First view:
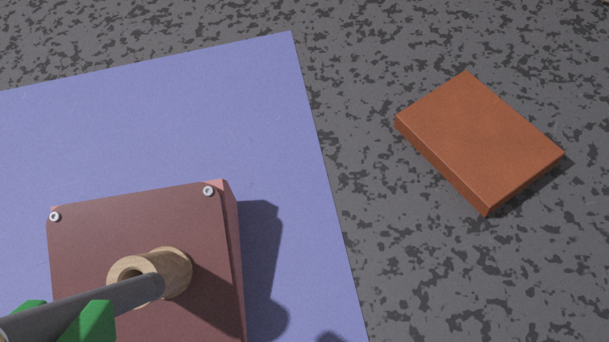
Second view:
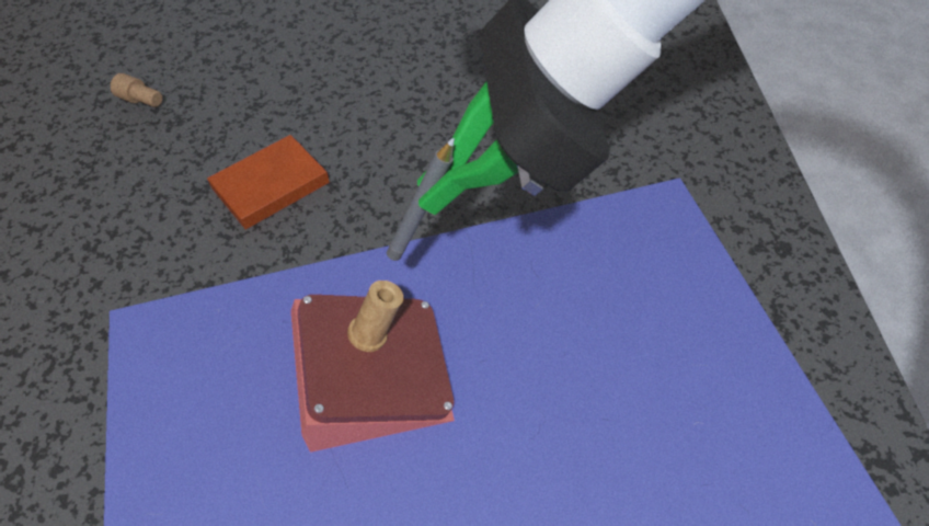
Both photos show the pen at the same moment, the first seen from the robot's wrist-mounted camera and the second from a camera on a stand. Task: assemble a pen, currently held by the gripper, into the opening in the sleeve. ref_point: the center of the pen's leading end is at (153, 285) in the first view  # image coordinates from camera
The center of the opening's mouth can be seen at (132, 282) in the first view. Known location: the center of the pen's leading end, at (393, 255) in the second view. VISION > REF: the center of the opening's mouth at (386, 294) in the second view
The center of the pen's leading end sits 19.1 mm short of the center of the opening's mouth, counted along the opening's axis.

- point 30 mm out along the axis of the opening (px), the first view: (98, 292)
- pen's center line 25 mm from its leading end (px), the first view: (123, 296)
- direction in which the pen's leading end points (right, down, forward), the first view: [0.06, 0.09, 0.99]
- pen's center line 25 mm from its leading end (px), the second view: (406, 229)
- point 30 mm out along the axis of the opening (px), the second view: (401, 263)
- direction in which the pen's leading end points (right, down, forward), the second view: [-0.38, 0.60, 0.71]
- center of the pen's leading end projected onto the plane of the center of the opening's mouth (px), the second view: (384, 274)
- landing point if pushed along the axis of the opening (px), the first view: (169, 279)

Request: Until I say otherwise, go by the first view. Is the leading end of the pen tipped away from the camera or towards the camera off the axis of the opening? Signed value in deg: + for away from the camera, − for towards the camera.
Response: -2

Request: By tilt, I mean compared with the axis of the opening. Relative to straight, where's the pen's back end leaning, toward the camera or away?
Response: It's leaning away from the camera.

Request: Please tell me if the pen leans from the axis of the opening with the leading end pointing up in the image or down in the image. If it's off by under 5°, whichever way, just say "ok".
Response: ok

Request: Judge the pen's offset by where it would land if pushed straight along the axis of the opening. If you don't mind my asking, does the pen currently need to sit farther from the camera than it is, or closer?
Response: farther

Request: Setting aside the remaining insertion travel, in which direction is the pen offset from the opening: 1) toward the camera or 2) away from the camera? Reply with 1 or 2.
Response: 1

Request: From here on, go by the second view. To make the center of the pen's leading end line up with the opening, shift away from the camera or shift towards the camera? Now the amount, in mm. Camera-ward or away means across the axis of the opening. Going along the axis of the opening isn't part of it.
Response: 14 mm towards

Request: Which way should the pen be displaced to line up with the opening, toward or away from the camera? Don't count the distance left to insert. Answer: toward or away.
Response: toward

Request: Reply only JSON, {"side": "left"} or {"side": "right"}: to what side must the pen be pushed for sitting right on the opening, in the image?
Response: {"side": "right"}

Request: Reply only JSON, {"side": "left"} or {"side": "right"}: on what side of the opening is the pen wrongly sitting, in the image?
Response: {"side": "left"}
